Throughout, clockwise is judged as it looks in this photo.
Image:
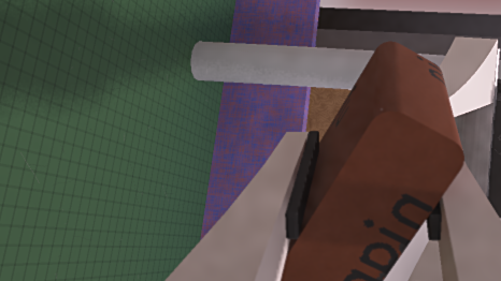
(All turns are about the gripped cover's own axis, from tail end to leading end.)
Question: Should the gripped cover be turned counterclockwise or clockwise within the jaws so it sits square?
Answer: counterclockwise
